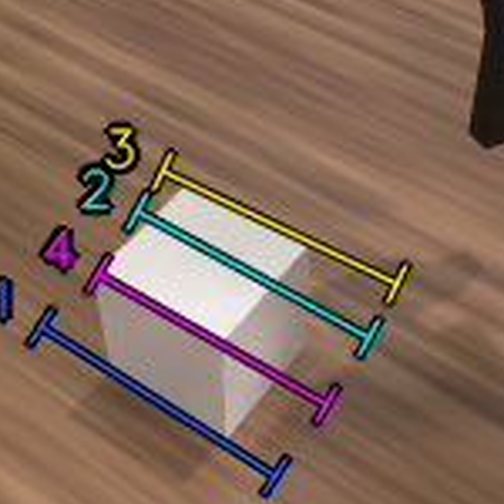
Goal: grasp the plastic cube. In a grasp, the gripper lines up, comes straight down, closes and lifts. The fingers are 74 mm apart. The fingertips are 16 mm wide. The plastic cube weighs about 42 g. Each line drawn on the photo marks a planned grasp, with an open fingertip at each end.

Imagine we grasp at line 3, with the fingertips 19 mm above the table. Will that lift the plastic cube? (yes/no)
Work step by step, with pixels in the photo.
Open fingertips: [162, 171] and [396, 283]
Way in: clear.
Between the pads: nothing. They close 7 mm to the side of it.
Answer: no
